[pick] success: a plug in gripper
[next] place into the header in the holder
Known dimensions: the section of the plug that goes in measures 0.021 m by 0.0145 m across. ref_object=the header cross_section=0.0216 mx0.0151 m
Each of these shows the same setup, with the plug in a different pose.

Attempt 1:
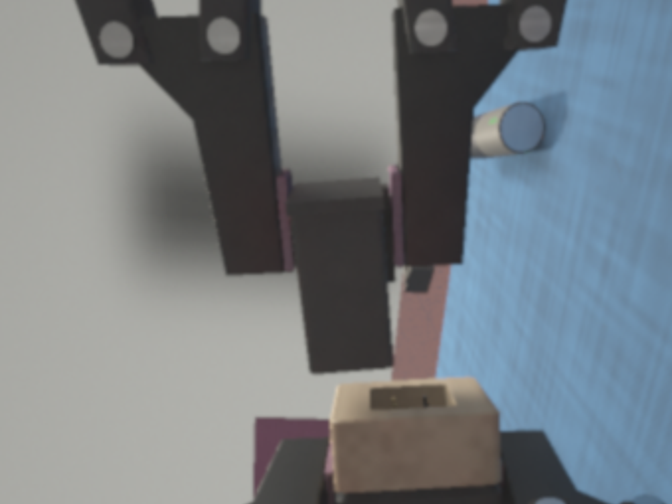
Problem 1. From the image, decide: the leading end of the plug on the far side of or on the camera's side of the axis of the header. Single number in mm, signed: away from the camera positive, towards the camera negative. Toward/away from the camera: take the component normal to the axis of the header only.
-1

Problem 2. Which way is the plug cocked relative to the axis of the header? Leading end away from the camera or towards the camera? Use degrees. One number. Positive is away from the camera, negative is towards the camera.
11

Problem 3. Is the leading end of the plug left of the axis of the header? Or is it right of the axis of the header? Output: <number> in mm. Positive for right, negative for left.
-10

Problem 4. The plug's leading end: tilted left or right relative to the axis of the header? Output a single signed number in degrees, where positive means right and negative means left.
2

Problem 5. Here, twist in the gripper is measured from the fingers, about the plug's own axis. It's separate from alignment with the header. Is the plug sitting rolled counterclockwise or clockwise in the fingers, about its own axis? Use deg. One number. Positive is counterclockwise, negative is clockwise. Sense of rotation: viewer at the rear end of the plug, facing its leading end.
0

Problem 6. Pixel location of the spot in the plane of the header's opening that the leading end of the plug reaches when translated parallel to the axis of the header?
(355, 399)

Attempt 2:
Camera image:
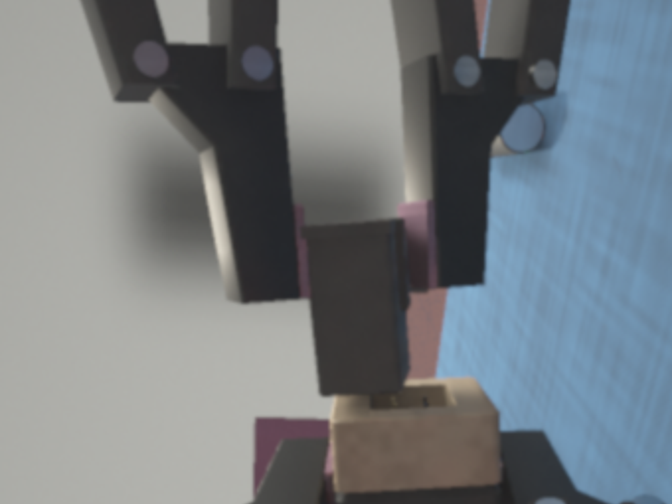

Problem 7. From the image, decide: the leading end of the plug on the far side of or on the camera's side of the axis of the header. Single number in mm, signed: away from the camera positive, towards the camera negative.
0

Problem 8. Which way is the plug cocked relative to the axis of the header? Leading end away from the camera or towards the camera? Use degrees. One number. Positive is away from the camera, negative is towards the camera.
2

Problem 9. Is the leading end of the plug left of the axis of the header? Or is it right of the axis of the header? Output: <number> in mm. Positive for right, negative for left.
-8

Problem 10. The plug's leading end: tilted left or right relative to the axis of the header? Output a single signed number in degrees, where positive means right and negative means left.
2

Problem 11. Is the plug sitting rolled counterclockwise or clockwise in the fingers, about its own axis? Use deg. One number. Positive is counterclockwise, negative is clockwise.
-29

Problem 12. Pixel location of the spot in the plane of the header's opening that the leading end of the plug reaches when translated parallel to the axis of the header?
(368, 398)

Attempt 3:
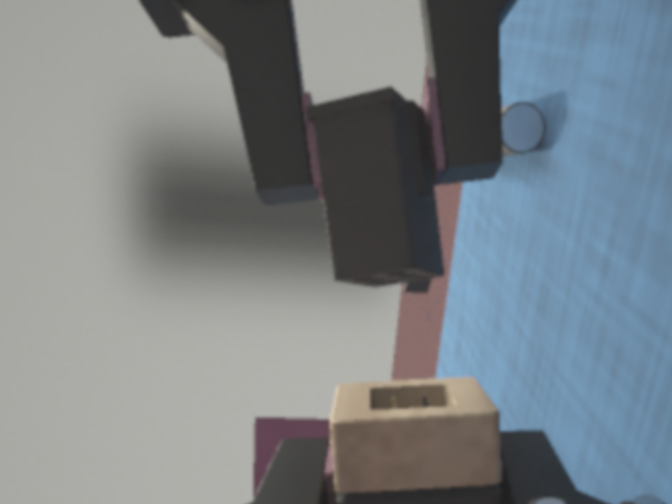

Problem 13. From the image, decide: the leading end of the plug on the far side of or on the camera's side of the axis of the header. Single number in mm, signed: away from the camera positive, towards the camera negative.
0

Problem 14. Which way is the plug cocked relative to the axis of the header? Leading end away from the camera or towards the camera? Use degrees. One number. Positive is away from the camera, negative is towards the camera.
-9

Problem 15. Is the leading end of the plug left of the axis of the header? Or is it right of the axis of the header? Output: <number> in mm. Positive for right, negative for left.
-2

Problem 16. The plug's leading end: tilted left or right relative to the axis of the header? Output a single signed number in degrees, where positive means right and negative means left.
4

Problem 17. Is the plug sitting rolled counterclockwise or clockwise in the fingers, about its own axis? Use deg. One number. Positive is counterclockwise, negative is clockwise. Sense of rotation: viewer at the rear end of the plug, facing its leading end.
-20

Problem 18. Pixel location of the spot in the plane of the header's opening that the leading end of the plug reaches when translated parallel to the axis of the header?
(398, 396)

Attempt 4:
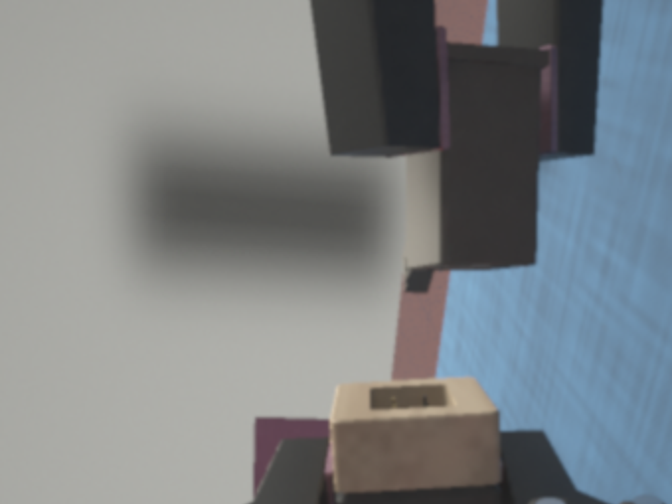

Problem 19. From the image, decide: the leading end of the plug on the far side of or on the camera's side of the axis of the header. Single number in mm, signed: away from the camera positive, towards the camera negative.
-20

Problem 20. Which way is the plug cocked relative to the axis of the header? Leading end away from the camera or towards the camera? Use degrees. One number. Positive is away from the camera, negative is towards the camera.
-5

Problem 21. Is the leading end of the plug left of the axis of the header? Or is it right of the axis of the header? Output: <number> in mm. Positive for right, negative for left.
10

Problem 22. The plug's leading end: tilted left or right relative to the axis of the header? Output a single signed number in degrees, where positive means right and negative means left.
-2

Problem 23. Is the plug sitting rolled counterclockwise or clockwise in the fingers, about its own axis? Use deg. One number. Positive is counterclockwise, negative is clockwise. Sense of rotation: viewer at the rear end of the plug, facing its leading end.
-27

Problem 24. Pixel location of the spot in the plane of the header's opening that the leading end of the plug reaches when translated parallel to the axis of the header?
(471, 418)

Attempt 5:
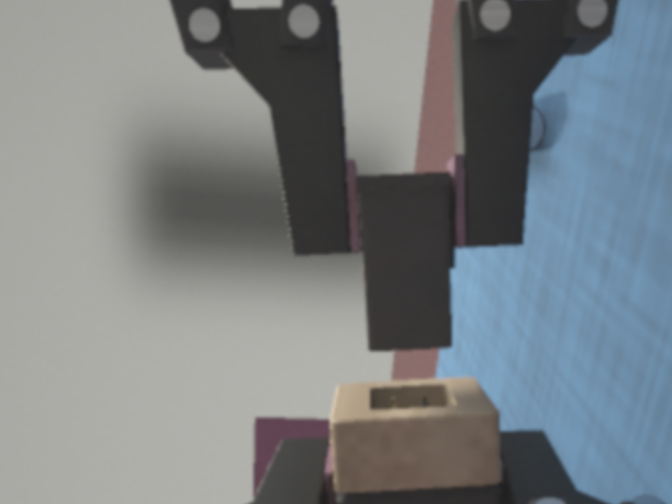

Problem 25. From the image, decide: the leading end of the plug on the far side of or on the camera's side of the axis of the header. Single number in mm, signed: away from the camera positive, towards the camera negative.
0

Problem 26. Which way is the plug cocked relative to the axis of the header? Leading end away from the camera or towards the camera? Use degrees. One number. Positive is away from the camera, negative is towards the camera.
0

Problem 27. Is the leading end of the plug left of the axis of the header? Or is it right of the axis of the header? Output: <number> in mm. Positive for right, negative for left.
0

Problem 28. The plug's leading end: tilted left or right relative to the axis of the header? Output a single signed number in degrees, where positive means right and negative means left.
0

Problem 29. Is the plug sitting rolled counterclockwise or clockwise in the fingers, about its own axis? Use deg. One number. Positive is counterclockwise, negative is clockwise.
0

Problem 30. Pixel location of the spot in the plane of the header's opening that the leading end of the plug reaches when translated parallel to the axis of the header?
(410, 396)

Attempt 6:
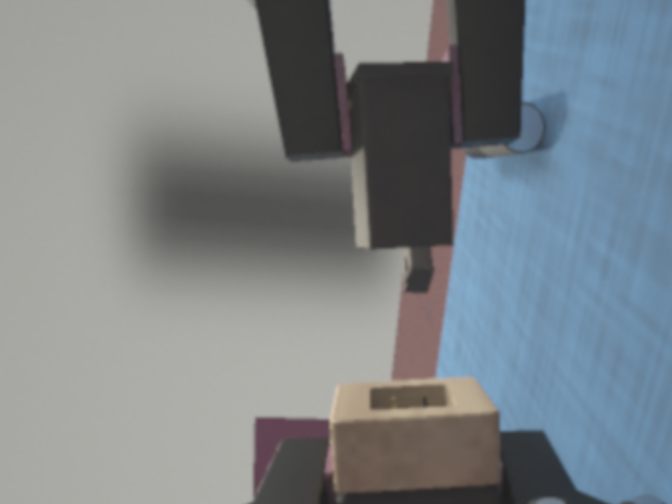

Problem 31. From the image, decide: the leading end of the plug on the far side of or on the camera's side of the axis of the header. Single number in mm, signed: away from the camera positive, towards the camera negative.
3

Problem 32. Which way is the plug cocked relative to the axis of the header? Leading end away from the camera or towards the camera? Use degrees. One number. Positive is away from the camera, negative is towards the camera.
0

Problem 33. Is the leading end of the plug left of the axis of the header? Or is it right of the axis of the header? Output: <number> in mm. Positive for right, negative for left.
0

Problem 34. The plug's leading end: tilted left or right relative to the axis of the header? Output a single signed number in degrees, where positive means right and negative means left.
0

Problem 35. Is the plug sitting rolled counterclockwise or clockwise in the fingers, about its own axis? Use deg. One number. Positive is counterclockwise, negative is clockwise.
7

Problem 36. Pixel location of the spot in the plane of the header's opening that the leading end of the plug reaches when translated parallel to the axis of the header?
(409, 393)

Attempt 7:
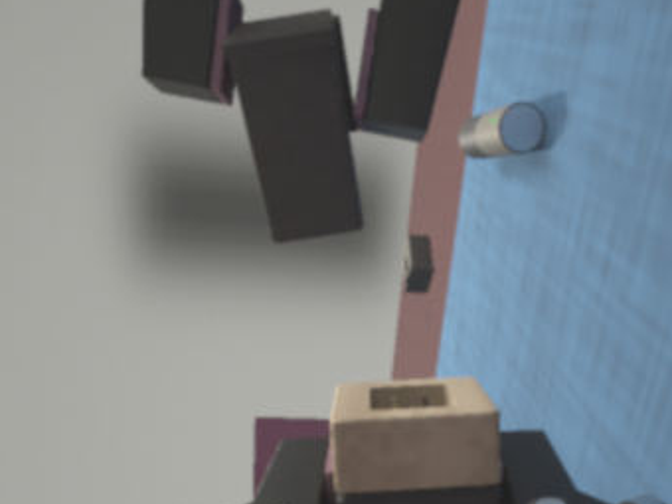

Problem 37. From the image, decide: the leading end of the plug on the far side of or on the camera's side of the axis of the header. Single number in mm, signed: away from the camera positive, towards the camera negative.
-7

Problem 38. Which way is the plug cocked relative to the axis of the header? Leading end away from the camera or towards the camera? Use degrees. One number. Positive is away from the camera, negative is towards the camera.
20

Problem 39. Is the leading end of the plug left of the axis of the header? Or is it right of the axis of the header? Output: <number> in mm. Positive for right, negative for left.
-14

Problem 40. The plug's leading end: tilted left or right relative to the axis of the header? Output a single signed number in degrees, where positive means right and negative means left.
6

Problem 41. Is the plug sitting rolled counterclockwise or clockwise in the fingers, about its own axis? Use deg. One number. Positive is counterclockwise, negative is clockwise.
6

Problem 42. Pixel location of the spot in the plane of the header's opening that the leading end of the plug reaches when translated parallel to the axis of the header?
(331, 408)

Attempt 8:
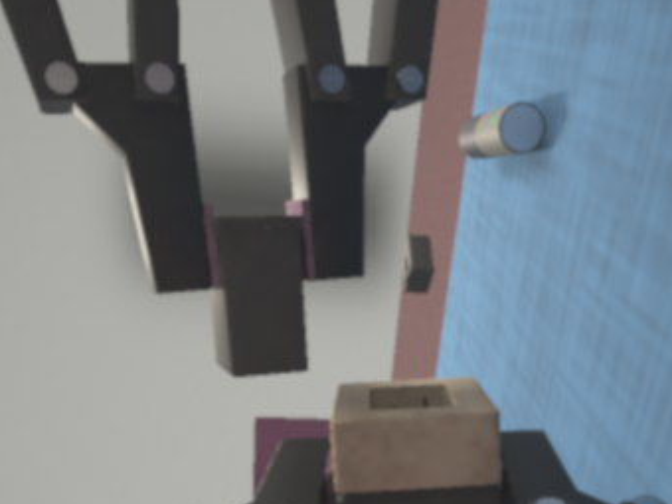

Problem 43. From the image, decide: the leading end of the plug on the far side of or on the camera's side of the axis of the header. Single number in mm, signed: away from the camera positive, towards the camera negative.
15

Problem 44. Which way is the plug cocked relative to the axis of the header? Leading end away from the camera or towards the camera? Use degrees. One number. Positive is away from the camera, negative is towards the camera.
-1

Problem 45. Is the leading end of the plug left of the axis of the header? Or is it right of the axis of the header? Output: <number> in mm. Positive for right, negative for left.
-28

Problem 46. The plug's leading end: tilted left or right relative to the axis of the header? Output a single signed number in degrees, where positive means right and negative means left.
-1

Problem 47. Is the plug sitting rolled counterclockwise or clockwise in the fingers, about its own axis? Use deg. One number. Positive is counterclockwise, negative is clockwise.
0

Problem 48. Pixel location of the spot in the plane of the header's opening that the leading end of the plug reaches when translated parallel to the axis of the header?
(262, 391)
